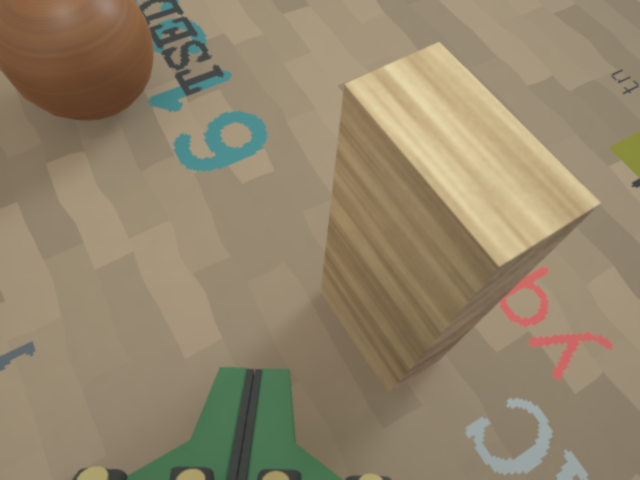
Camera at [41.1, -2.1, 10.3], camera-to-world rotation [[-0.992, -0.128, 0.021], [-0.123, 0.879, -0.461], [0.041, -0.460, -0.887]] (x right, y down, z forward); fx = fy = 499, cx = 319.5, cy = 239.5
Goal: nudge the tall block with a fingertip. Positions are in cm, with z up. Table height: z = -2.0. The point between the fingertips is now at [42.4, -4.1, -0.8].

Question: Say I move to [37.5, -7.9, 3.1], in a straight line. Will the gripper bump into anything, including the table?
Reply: Yes

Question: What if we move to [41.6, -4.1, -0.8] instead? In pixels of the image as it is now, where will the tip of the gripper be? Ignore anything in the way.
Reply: [287, 392]
